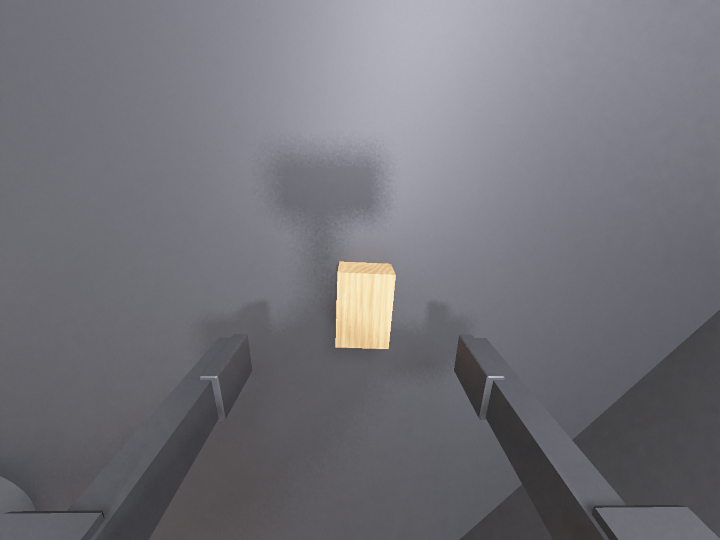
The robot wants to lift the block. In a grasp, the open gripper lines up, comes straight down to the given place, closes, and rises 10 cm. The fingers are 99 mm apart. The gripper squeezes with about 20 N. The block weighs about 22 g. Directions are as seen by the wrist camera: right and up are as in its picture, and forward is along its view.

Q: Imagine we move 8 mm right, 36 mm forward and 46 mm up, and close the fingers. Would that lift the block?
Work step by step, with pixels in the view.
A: Open fingertips: (287, 259) and (448, 261)
Their height above the table: 7 mm
Way in: clear.
The fingers overlap it by 15 mm from their tips.
Width at the pads: 33 mm
Once gripped, the pads press on it head-on.
Weight: about 22 g
Center of mass: (363, 304), 24 mm horizontally from the middle of where it's gripped
The pads can hold that.
Answer: Yes

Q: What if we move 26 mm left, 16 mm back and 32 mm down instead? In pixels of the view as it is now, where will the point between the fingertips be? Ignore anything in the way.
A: (291, 440)
